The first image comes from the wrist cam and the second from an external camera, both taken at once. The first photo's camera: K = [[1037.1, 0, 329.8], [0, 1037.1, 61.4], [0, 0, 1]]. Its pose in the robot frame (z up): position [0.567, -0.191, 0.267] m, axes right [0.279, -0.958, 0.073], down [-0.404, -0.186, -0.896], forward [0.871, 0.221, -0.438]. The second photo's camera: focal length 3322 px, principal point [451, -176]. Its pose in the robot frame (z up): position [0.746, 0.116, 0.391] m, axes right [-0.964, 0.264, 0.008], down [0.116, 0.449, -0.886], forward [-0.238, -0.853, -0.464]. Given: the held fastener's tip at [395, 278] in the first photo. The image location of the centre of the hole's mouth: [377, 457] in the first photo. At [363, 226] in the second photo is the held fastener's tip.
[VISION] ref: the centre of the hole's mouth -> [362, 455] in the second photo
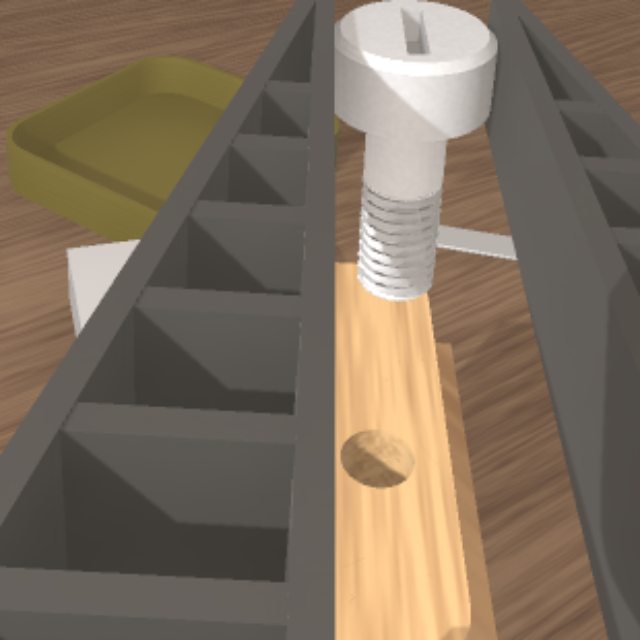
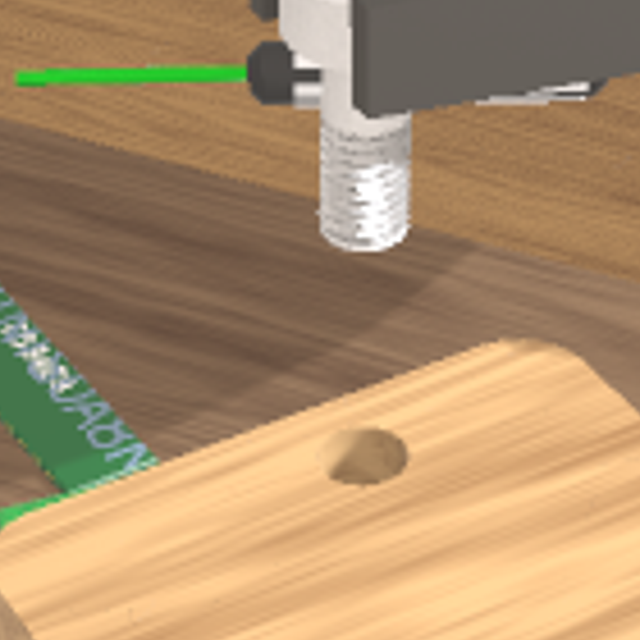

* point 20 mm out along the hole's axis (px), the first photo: [391, 348]
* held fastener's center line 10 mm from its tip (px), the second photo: [365, 151]
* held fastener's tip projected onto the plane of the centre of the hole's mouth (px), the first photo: [372, 457]
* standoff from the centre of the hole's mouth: 31.6 mm
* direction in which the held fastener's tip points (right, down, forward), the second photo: [-0.03, 0.87, 0.49]
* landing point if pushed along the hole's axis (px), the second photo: [364, 459]
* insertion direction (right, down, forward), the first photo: [-0.07, 0.90, 0.44]
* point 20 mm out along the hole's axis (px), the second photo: [361, 311]
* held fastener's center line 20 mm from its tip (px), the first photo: [405, 144]
